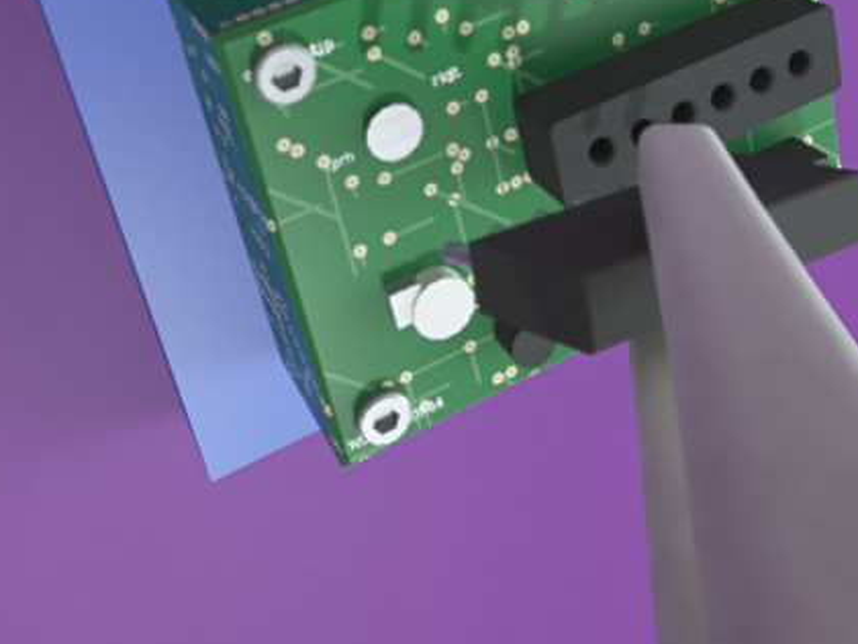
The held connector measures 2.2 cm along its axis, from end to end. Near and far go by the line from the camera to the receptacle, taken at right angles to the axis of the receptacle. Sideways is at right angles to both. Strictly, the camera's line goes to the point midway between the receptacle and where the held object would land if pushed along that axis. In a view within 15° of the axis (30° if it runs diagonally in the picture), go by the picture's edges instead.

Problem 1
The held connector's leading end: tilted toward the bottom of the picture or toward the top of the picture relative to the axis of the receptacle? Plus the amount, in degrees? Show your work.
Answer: Leading end at x=561, y=213
10 mm back along its center line: x=632, y=230
If it were straight, that would be at x=618, y=261
The difference has a component of 33.5 px toward the top of the picture
At about 11.41 px/mm, that's 33.5 / 11.41 = 2.9 mm
Its rear end leans asin(2.9 / 10) = 17° that way, so its leading end points toward the bottom of the picture
Answer: Down, 17°

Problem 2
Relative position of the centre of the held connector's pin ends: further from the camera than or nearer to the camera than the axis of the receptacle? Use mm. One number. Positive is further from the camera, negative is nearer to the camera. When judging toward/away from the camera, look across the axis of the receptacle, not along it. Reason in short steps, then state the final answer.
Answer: Leading end at x=561, y=213, receptacle at x=704, y=106
Gap along the axis ≈ 7.6 mm
Pushed straight in, it lands at x=523, y=181
Its miss has a component of 107.1 px nearer to the camera
Scale that way ≈ 7.66 px/mm
Offset = 107.1 / 7.66 = 14.0 mm
Answer: -14.0

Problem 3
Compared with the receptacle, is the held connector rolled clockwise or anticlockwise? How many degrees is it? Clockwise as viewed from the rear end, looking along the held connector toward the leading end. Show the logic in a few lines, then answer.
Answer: Across its leading end, its midline runs from x=560, y=206 to x=562, y=220
Matched to the receptacle, that would run from x=558, y=207 to x=563, y=220
So it's rolled about 12° clockwise
Answer: Clockwise, 12°

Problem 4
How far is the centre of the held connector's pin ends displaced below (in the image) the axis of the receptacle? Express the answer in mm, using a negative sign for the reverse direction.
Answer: 16.9

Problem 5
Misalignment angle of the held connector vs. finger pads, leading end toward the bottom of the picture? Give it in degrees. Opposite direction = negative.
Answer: 20
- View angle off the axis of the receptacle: 42°
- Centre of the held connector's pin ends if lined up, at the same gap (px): x=749, y=132
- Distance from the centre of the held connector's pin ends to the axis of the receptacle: 22.0 mm
